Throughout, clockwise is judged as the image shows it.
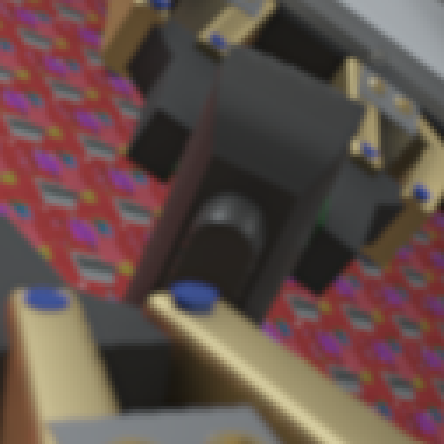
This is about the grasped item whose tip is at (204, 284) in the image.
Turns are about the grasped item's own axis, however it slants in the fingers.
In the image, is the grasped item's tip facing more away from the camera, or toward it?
toward

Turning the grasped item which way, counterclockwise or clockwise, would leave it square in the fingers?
clockwise
